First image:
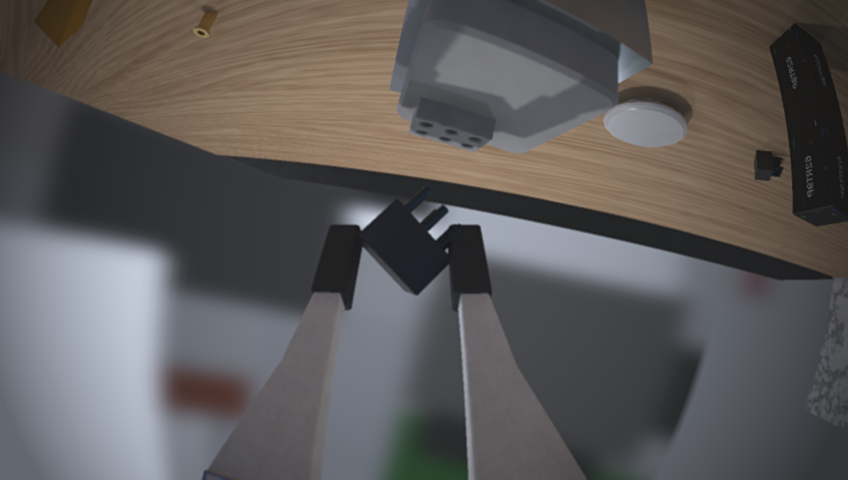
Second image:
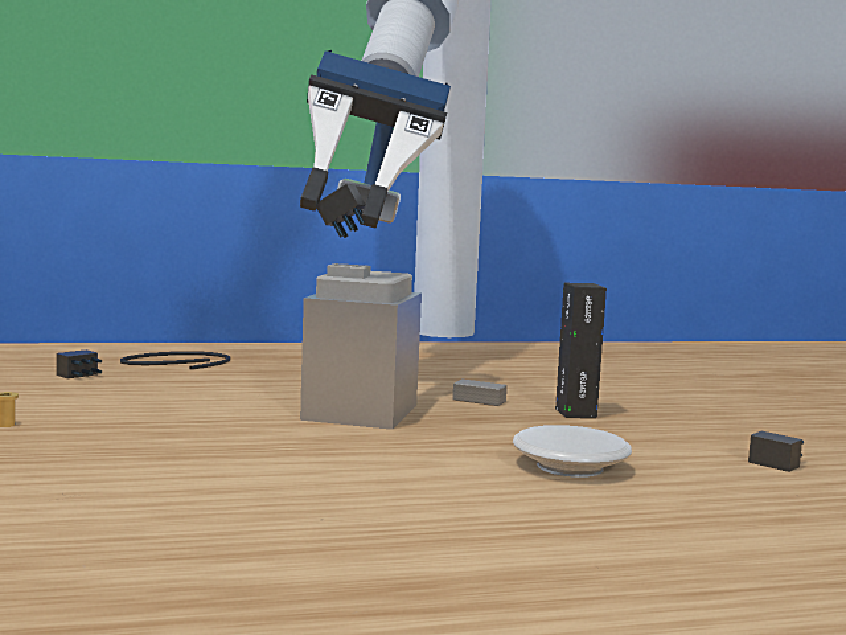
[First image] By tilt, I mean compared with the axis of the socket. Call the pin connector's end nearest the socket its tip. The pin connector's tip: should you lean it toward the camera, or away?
toward
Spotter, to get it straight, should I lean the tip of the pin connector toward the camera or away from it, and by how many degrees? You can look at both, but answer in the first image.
Toward the camera, 15°
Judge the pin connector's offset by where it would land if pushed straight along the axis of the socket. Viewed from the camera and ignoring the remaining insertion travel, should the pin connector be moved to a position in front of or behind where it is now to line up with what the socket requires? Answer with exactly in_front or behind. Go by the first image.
in_front
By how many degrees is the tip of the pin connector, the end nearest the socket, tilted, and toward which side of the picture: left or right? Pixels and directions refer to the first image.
32° to the right
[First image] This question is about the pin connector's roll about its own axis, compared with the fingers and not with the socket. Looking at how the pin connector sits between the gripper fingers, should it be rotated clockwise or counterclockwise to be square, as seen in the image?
Counterclockwise
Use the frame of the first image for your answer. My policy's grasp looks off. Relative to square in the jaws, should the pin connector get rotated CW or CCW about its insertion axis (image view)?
CCW
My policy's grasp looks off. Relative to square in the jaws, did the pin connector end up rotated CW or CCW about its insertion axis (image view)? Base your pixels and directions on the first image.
CW
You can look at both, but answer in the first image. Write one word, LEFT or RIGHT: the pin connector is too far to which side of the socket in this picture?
RIGHT
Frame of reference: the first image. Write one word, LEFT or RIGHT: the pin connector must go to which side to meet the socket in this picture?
LEFT
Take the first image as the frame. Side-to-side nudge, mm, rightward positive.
-3.2 mm
